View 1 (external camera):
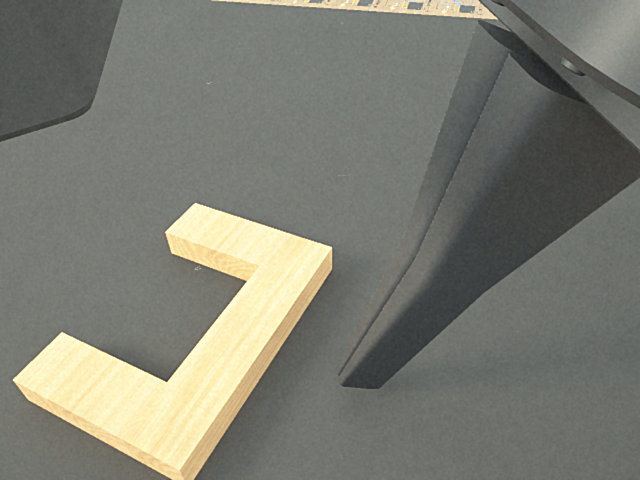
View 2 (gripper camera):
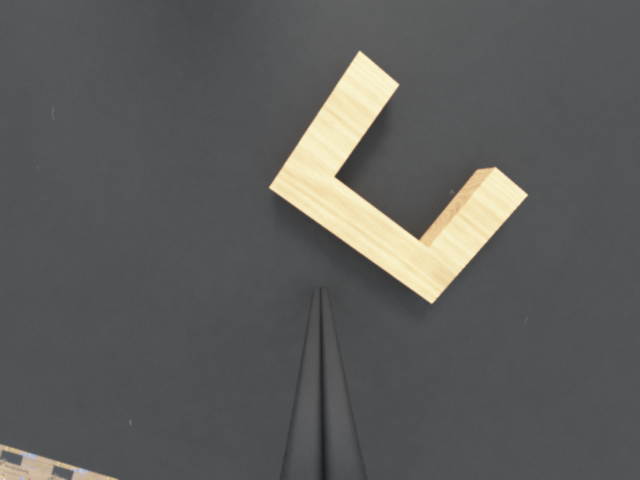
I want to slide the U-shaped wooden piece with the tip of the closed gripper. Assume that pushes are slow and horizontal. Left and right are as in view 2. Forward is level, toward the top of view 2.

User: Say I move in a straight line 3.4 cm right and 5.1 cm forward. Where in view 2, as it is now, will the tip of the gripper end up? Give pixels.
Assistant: (387, 200)

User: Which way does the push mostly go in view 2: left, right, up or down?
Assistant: up

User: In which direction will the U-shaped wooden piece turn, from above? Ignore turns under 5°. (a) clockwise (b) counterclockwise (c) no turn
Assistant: c
